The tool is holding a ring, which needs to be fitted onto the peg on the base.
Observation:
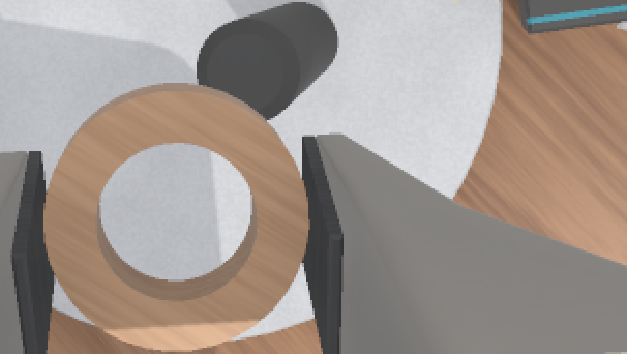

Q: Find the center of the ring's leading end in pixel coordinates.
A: (176,206)
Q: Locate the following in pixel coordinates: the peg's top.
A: (245,73)
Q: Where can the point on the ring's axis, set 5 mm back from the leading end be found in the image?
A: (176,217)
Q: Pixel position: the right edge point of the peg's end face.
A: (283,73)
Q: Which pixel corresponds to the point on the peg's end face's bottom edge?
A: (245,111)
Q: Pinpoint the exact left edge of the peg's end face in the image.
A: (206,72)
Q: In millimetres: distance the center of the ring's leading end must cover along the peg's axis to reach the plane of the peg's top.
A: Hard to tell when looking along the axis: roughly 20 to 36 mm. A side view would settle it.
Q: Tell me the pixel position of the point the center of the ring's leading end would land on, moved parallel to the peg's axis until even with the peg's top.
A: (223,162)
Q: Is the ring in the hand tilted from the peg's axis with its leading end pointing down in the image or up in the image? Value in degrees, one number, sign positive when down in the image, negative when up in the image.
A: 0
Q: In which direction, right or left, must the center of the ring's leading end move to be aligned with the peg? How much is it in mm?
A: 3 mm right
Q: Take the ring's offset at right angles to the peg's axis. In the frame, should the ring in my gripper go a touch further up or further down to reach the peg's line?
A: up
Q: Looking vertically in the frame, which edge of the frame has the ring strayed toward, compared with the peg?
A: The bottom edge
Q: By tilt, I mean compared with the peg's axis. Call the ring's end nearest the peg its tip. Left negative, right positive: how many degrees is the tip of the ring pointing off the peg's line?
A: -15°
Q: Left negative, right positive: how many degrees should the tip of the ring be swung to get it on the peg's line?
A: 15°
